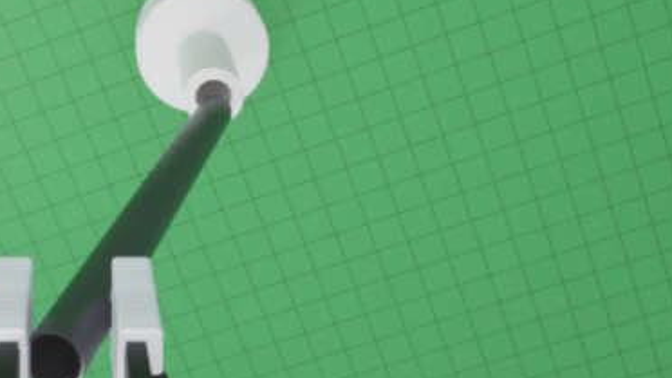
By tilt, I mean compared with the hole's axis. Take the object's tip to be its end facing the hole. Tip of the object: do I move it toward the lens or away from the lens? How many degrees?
Toward the lens, 8°
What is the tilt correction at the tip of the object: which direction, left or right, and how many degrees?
Left, 13°
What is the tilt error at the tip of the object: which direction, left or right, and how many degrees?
Right, 13°
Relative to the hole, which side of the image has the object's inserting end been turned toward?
Right
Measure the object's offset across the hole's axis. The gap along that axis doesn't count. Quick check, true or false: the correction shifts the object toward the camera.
True
